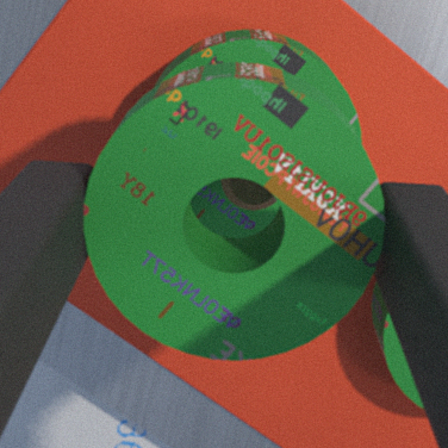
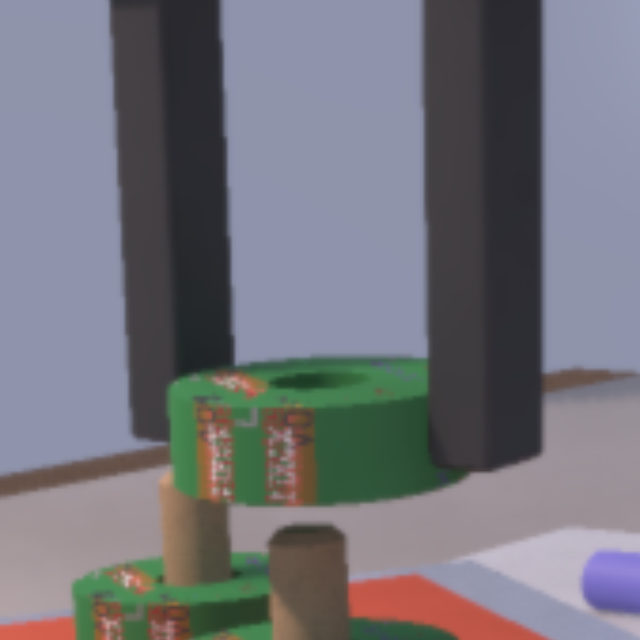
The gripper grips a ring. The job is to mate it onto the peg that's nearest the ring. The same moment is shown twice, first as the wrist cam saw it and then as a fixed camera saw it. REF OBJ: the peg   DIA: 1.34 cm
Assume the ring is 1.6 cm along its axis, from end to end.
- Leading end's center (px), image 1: [235, 195]
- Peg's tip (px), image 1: [254, 181]
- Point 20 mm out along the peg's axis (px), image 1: [259, 219]
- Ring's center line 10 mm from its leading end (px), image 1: [234, 213]
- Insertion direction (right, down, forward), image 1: [-0.03, -0.27, 0.96]
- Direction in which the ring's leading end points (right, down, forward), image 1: [0.01, -0.25, 0.97]
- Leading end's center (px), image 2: [321, 475]
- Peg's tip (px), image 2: [306, 528]
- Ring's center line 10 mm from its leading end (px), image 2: [320, 416]
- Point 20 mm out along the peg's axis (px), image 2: [300, 411]
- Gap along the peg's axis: 9.3 mm
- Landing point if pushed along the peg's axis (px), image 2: [324, 530]
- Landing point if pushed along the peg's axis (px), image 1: [234, 179]
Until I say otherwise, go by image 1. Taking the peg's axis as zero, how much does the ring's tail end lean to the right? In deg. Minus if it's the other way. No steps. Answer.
-2
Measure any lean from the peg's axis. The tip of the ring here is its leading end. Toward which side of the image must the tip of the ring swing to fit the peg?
Left
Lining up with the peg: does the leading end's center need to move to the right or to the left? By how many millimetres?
4.0 mm right
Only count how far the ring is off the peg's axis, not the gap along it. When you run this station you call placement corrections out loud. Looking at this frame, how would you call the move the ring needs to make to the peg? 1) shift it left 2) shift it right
2
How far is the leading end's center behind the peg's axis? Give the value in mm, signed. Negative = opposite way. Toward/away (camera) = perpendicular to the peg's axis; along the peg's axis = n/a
-1.0
